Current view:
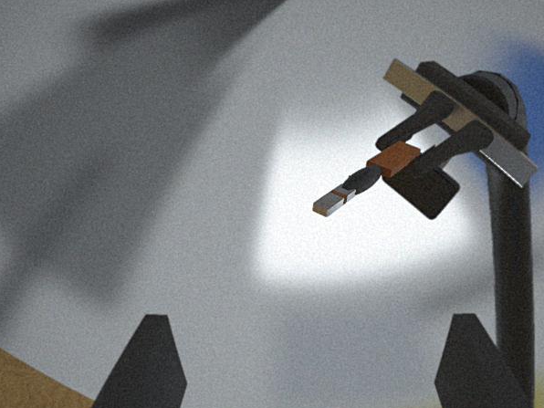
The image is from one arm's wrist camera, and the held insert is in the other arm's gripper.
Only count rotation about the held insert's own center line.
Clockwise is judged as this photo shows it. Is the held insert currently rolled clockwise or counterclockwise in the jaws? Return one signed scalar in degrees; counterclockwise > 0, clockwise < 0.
17.5
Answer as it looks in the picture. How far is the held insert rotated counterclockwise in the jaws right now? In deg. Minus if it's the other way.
17.5
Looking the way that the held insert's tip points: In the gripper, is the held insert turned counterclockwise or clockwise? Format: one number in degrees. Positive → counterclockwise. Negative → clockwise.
-17.5
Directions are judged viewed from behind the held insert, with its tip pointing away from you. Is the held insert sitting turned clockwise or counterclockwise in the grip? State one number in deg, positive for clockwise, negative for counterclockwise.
17.5
